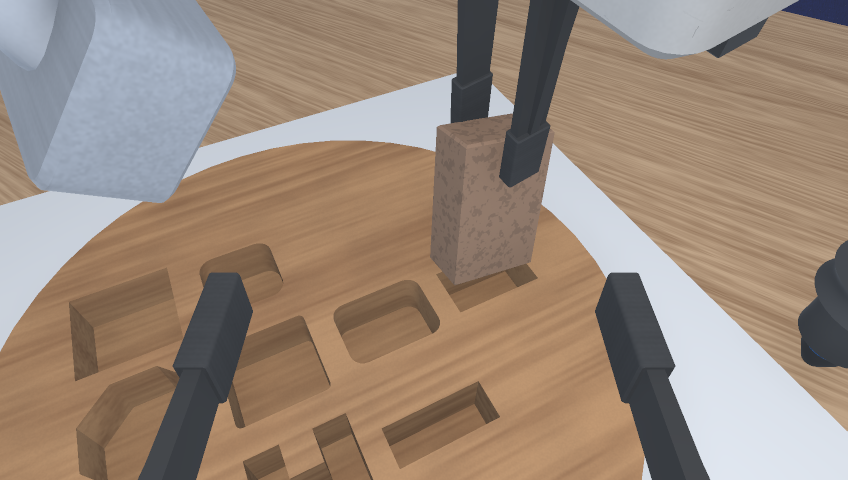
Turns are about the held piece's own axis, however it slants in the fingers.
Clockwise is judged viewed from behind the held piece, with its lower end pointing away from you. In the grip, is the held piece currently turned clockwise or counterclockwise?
Clockwise
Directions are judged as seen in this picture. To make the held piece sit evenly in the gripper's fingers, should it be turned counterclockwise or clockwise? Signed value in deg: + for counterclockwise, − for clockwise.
9
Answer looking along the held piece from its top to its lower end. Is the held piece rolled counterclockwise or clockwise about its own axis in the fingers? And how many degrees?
9° clockwise
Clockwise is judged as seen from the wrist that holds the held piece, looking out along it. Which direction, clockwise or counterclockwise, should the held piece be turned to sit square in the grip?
Counterclockwise
